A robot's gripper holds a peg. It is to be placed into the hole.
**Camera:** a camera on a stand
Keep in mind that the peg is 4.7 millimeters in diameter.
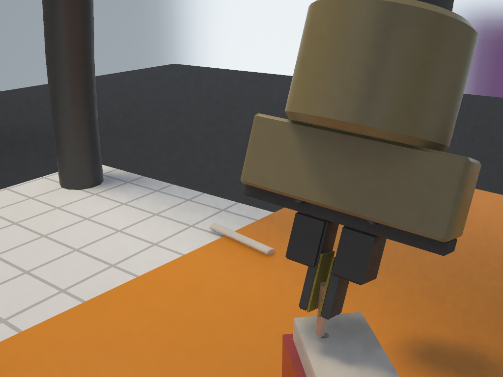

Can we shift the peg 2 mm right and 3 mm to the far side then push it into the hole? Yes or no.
No. Swing the peg's upper end 3 degrees left, pivoting on its bottom. Then make that move, and slide it straight in.
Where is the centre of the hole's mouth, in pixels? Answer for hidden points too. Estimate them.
(324,335)
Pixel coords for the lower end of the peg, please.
(319,335)
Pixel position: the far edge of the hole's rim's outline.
(324,332)
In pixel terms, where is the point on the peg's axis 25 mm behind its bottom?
(324,290)
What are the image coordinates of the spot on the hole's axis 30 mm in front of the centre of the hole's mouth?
(326,280)
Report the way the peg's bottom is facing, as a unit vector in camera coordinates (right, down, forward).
[-0.04, 0.92, 0.39]
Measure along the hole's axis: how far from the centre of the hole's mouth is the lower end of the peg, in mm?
1 mm
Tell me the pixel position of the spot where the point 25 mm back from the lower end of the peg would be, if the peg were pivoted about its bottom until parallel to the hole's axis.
(322,289)
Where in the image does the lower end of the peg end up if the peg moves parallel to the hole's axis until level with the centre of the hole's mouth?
(319,338)
